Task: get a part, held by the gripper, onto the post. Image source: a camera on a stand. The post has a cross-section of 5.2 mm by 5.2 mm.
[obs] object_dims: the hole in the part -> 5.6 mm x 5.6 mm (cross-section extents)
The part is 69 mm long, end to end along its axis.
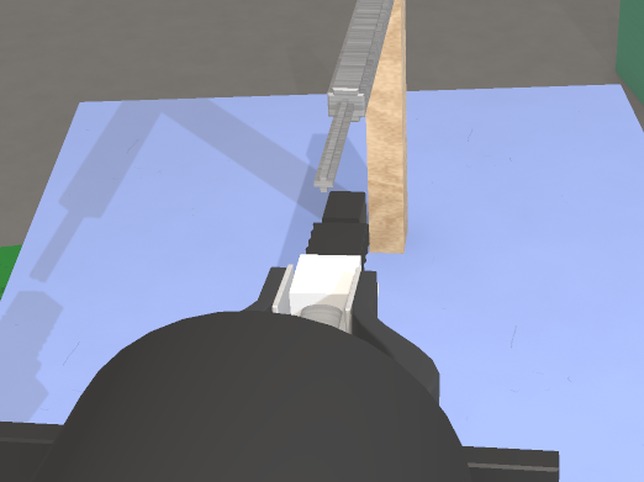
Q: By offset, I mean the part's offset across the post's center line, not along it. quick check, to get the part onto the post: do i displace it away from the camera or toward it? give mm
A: away from the camera, 4.7 mm
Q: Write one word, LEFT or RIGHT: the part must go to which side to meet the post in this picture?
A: LEFT
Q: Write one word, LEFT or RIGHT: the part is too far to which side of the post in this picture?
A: RIGHT
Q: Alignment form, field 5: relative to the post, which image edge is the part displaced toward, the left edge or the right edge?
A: Right edge
